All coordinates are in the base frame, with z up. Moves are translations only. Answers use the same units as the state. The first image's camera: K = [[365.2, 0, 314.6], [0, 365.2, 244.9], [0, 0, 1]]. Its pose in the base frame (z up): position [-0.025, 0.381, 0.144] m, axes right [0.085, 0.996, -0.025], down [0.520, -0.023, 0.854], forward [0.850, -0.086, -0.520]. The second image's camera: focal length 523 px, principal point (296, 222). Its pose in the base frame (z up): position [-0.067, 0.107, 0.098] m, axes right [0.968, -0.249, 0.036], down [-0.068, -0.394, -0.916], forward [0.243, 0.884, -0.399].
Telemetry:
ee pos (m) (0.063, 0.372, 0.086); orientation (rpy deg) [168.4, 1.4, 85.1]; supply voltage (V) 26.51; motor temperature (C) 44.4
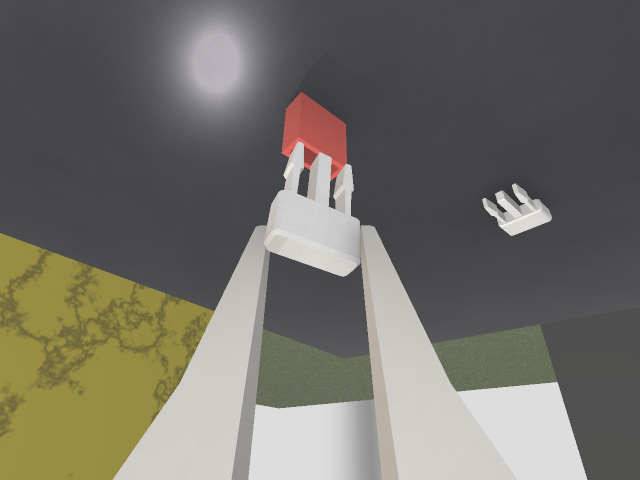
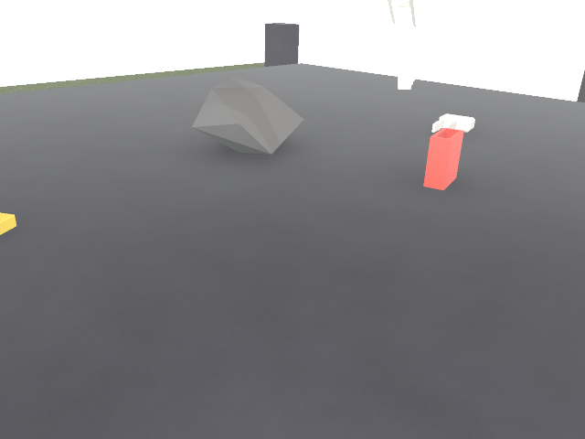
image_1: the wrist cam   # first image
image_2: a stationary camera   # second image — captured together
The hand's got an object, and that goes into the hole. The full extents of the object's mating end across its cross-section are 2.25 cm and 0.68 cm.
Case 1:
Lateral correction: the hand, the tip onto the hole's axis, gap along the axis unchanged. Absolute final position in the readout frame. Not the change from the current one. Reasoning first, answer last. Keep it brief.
Now at (0.063, 0.372, 0.086)
Move by (0.027, -0.005, 0.000)
x: 0.063 + 0.027 = 0.090
y: 0.372 - 0.005 = 0.367
z: 0.086 + 0.000 = 0.086
Answer: (0.090, 0.367, 0.086)
